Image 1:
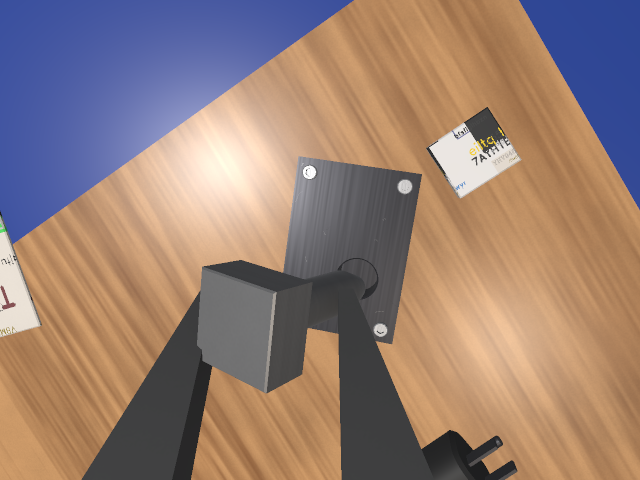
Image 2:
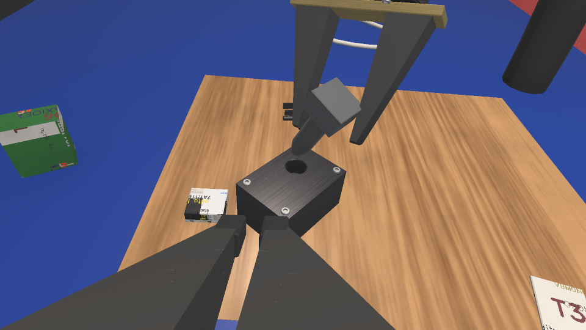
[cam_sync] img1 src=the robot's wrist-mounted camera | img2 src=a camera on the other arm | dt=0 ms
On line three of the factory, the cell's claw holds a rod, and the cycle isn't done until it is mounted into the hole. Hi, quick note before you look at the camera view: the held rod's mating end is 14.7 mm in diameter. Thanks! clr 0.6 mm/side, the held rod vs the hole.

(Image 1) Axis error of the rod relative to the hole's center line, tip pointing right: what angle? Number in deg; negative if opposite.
25

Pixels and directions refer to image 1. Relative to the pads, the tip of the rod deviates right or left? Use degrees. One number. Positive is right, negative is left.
35

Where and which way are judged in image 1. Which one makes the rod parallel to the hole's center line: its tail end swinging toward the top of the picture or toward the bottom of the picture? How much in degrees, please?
Down, 2°

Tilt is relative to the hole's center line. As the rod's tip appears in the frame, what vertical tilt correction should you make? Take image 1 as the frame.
Tip tilted up

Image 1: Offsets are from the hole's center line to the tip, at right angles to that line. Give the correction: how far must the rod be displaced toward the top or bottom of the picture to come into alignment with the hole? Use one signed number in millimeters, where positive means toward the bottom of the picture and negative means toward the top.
+0.6 mm

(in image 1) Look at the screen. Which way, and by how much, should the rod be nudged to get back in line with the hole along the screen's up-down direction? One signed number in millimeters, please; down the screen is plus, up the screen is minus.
+0.6 mm

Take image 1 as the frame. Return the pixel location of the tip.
(354, 286)

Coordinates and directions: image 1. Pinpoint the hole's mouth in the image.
(356, 279)

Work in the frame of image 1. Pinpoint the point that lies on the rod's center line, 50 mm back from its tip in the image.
(259, 318)

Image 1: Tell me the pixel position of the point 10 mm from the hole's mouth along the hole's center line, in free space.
(354, 285)

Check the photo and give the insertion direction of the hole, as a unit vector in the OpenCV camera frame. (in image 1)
[0.15, -0.14, 0.98]

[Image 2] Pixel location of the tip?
(296, 150)

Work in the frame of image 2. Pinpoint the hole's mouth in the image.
(296, 166)

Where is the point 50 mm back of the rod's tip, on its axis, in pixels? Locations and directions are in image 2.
(330, 109)

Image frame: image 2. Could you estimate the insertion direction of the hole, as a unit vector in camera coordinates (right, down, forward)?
[-0.06, 0.74, 0.66]

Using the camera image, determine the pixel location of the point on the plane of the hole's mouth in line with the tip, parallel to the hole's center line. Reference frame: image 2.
(294, 166)

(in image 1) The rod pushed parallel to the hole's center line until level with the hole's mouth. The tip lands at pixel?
(358, 277)
